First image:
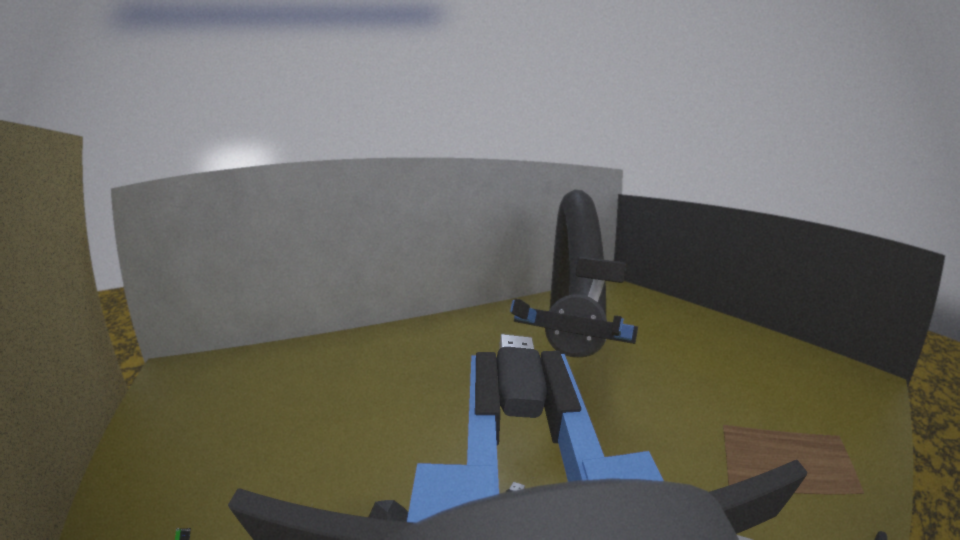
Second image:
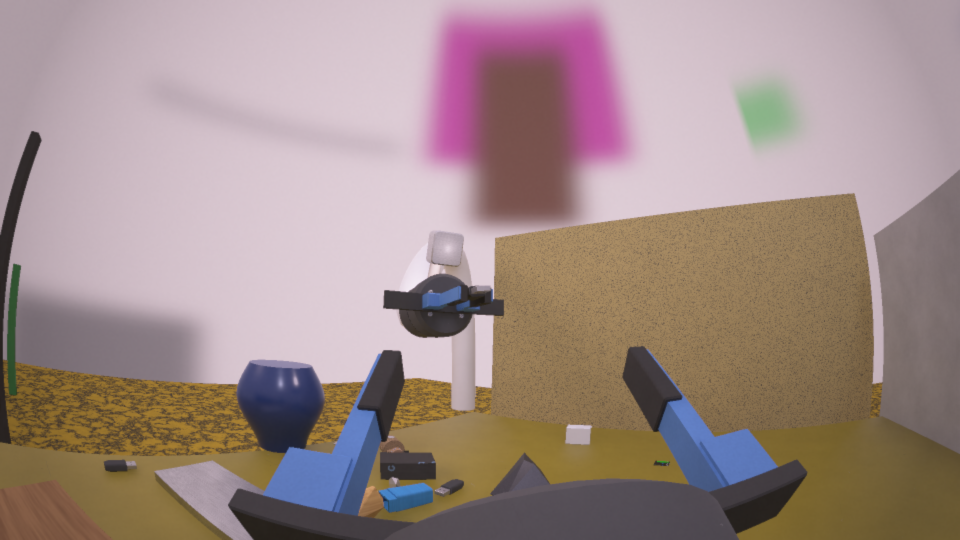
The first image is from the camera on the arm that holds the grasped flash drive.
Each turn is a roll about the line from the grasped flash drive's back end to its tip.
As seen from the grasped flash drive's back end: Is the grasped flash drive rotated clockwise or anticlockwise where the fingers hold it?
clockwise

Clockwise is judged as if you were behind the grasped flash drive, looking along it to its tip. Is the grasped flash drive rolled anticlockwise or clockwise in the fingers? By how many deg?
clockwise, 7°

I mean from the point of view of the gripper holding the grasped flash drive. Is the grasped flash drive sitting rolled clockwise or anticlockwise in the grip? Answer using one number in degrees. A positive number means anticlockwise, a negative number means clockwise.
-7
